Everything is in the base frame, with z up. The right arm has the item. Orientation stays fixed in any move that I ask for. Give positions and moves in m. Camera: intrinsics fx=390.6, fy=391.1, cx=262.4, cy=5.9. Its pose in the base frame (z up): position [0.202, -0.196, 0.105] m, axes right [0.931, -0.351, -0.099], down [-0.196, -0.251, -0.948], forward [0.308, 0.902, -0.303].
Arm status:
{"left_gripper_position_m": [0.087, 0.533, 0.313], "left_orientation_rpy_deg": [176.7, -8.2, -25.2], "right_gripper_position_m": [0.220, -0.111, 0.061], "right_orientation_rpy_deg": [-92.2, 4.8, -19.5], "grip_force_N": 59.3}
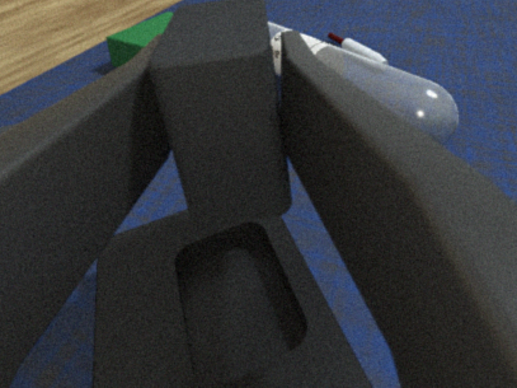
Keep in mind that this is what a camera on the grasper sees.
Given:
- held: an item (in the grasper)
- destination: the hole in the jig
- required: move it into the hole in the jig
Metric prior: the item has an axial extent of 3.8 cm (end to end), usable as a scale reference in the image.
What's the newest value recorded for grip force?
59.3 N
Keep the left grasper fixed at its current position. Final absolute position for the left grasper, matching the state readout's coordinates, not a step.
[0.087, 0.533, 0.313]
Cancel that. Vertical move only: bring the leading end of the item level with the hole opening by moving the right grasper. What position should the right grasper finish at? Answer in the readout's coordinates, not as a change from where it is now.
[0.220, -0.111, 0.038]
